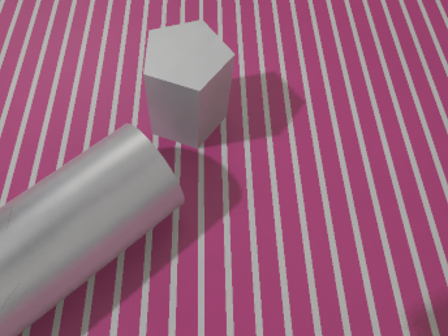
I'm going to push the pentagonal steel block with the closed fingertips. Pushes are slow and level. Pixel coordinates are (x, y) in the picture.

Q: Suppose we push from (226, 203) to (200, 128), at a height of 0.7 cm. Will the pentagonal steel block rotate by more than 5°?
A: No
